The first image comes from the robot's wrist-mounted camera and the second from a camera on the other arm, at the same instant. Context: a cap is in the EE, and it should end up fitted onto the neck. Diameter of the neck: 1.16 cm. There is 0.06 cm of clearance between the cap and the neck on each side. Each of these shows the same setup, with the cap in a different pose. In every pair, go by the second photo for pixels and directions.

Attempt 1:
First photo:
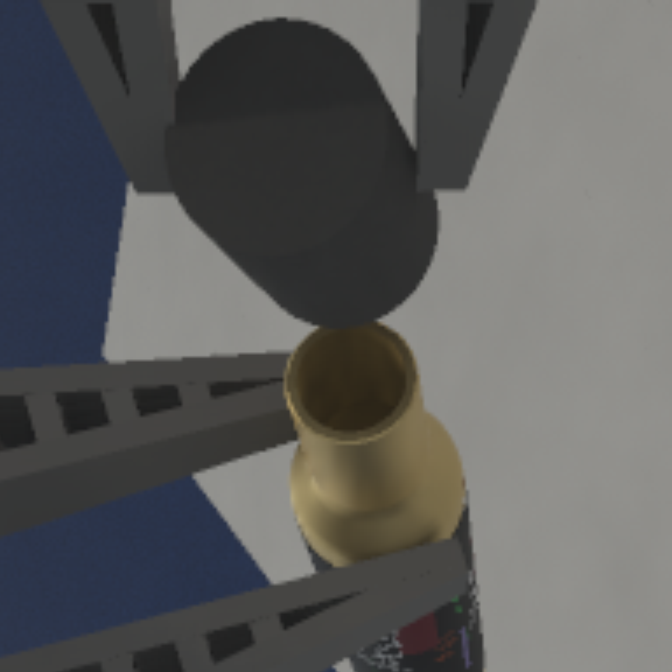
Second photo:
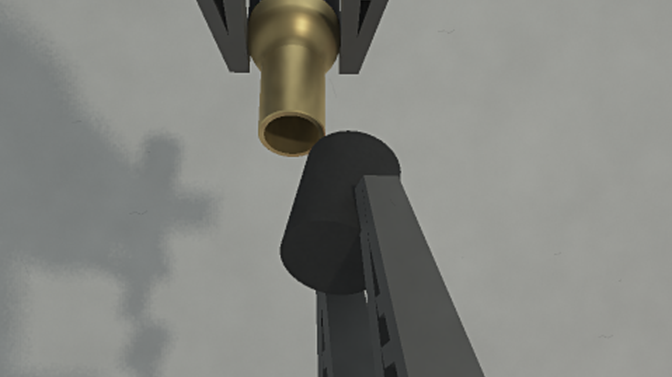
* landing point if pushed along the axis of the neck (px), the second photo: (353, 148)
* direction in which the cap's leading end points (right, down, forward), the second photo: [0.18, -0.79, 0.58]

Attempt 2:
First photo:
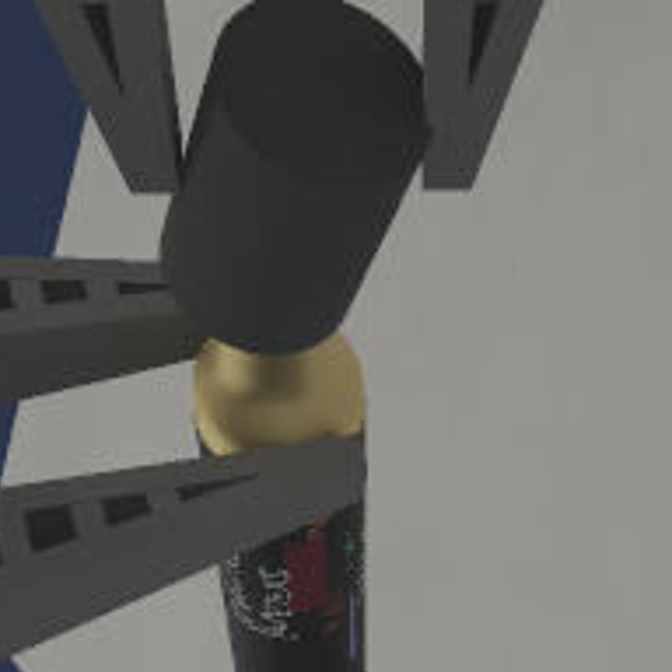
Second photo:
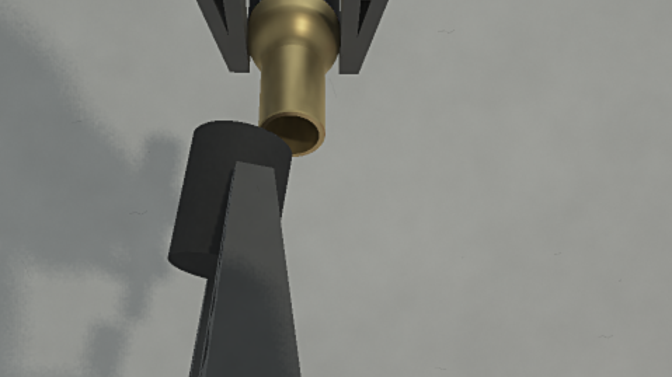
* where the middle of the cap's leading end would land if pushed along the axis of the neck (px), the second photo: (244, 124)
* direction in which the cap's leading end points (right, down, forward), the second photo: [0.15, -0.97, 0.18]

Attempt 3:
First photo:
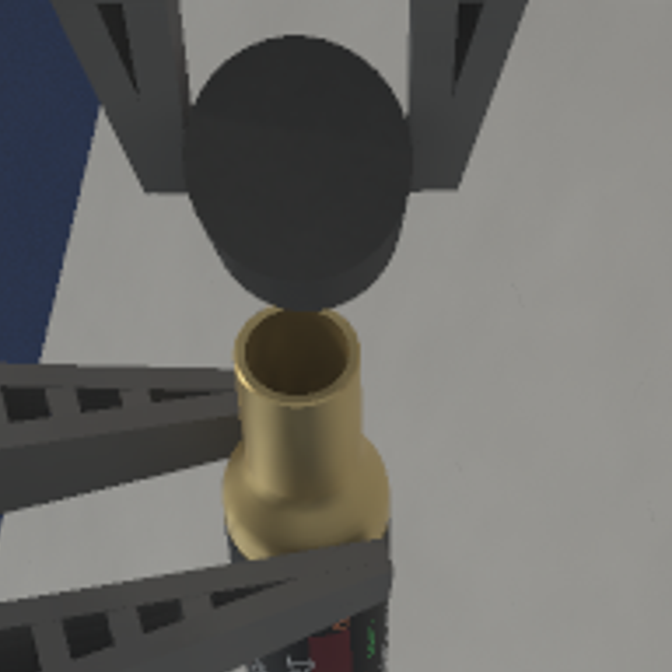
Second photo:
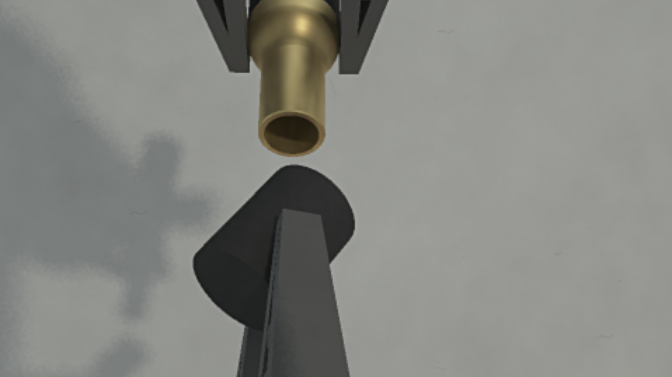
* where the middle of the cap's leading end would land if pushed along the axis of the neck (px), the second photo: (313, 144)
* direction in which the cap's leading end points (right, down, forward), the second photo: [0.52, -0.69, 0.50]

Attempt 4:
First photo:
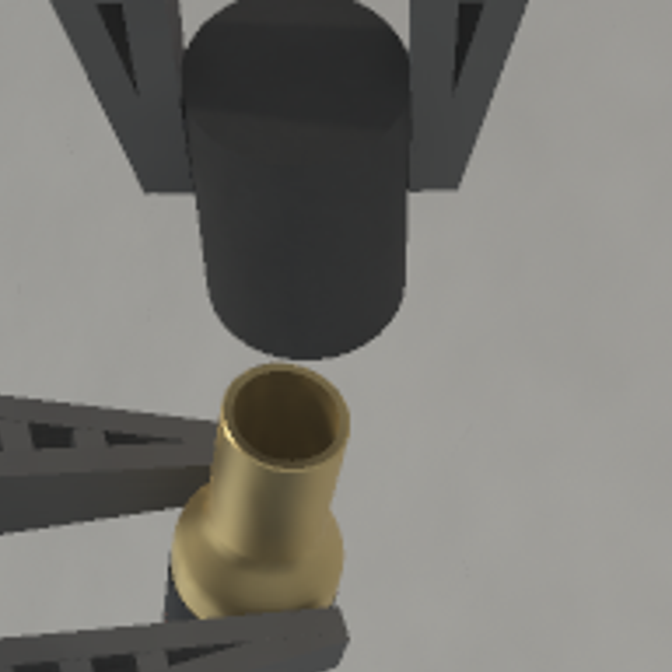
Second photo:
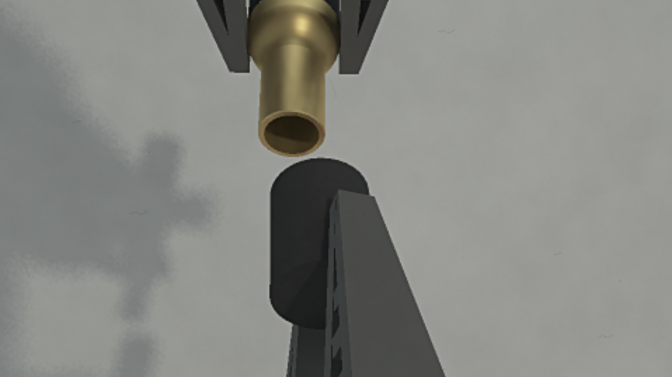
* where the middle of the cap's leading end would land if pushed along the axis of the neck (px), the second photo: (319, 142)
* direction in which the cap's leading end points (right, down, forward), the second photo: [-0.05, -0.82, 0.57]

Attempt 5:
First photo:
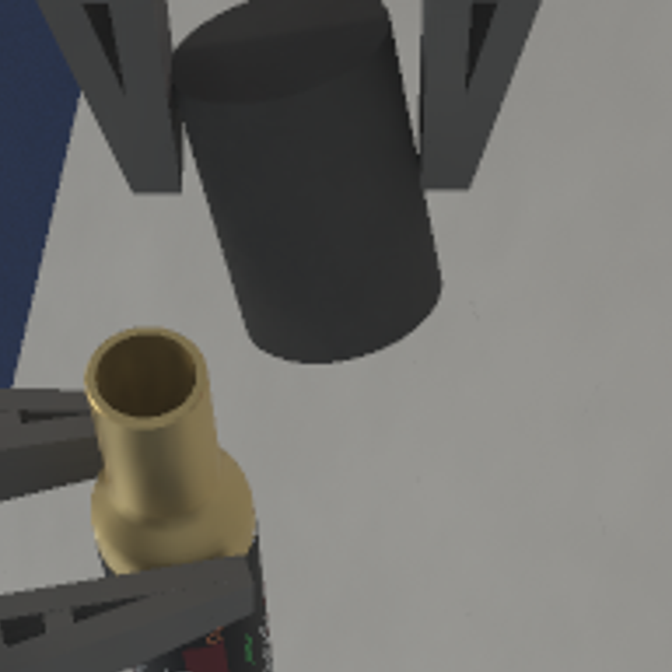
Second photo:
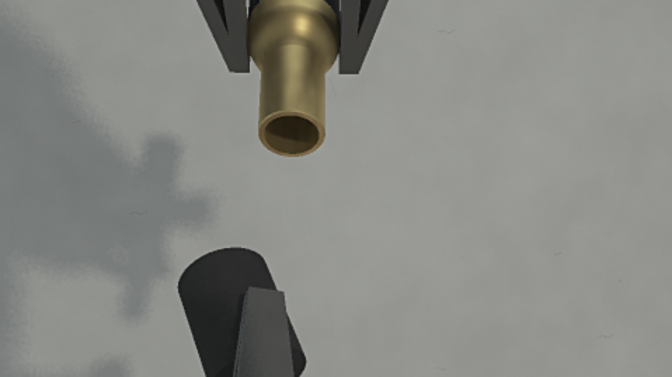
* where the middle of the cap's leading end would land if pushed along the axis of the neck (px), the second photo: (228, 192)
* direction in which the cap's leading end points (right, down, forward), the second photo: [-0.36, -0.79, 0.49]

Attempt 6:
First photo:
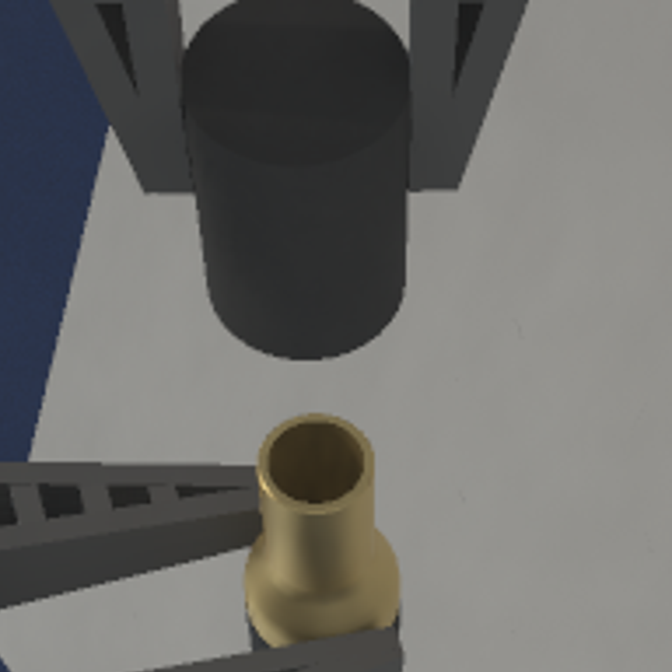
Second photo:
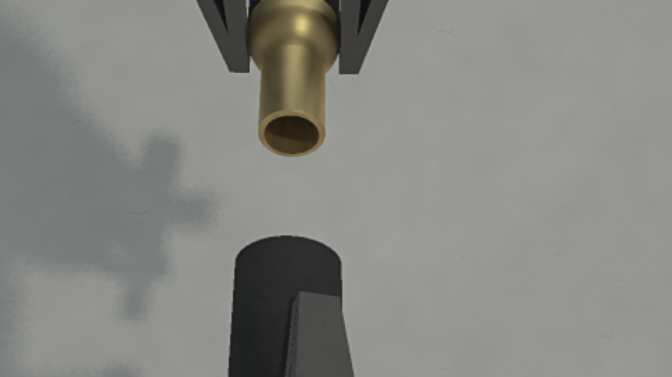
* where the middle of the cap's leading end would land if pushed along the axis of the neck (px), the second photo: (291, 135)
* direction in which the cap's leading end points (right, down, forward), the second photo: [-0.01, -0.90, 0.43]
